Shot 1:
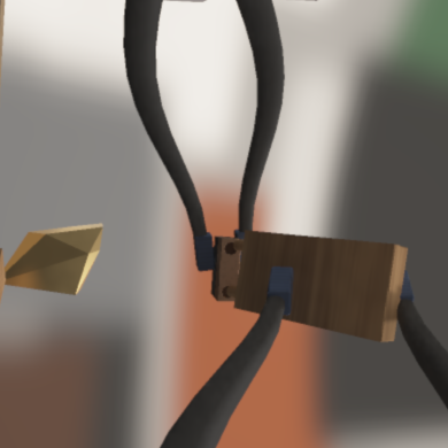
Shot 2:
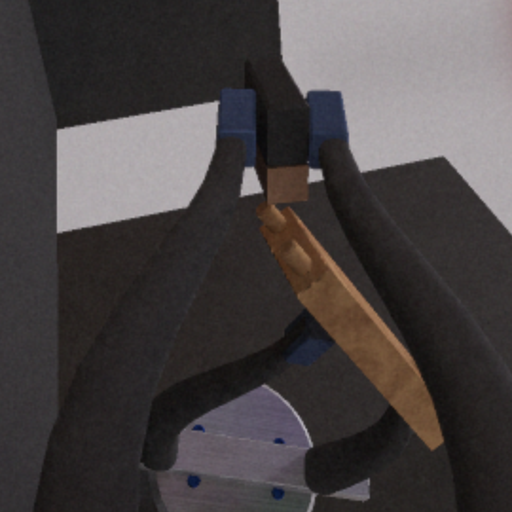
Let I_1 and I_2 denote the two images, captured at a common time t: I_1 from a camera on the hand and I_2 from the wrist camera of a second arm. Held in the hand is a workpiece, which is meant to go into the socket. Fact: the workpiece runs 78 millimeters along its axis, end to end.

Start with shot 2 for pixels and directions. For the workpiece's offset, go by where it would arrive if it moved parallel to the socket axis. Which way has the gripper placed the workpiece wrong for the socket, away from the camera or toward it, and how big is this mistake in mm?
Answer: Toward the camera, 2.7 mm.
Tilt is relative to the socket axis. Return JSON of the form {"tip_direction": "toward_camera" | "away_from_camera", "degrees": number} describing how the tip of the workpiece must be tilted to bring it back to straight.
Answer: {"tip_direction": "away_from_camera", "degrees": 8}
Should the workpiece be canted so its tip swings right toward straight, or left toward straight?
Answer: Right
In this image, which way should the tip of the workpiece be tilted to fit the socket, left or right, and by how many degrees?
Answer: Right, 33 degrees
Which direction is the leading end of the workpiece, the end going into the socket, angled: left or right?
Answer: left
